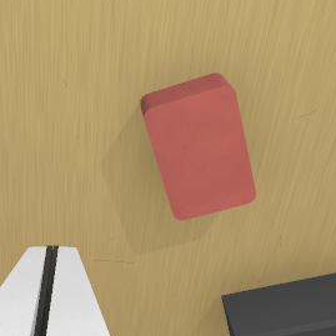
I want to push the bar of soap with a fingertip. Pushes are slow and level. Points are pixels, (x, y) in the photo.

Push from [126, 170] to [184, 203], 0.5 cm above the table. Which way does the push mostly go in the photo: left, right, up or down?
right

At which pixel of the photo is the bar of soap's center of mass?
[198, 149]

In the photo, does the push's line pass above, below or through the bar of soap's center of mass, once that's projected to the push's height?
Below it

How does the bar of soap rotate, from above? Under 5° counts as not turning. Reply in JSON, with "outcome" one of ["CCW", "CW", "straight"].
{"outcome": "CCW"}
